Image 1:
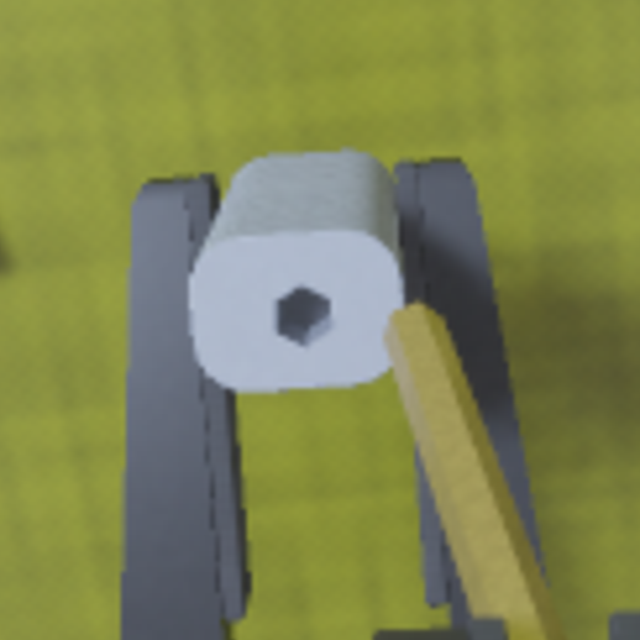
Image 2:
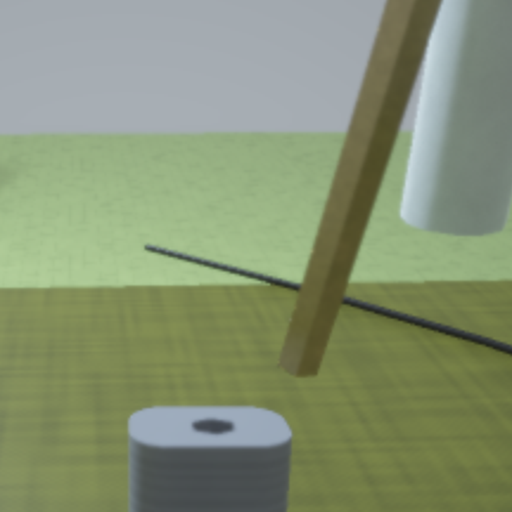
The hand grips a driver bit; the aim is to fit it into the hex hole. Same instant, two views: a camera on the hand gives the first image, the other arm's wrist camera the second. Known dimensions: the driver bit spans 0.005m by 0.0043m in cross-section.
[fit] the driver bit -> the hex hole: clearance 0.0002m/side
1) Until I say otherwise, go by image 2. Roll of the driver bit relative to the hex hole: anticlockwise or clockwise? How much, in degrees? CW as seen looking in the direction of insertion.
15.9° clockwise
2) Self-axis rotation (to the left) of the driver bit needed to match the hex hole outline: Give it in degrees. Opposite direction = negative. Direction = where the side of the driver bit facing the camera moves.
-15.9
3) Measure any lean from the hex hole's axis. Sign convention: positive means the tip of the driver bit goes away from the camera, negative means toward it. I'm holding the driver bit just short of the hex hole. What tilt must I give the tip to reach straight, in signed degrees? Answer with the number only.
-15.2
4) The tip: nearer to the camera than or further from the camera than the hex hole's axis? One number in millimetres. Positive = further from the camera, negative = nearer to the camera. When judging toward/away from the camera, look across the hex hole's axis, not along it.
1.7
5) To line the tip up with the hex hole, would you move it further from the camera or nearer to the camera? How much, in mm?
1.7 mm nearer
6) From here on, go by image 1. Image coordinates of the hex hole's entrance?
(303, 316)
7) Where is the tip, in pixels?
(412, 326)
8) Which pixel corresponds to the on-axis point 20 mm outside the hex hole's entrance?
(292, 387)
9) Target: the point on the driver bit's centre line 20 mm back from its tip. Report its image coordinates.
(464, 474)
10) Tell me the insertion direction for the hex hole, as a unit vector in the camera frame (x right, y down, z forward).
[-0.01, -0.20, 0.98]
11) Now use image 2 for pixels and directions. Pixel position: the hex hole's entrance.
(213, 426)
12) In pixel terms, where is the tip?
(297, 367)
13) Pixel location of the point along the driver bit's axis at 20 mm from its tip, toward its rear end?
(353, 191)
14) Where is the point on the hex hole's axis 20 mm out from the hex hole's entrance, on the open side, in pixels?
(219, 244)
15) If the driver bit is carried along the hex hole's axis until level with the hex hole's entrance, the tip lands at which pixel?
(293, 425)
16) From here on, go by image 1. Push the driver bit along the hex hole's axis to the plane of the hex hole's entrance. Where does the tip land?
(410, 305)
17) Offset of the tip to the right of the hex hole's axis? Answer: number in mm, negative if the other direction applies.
8.9
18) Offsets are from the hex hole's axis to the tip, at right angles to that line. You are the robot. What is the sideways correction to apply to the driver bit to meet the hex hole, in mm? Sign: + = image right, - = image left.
-8.9 mm
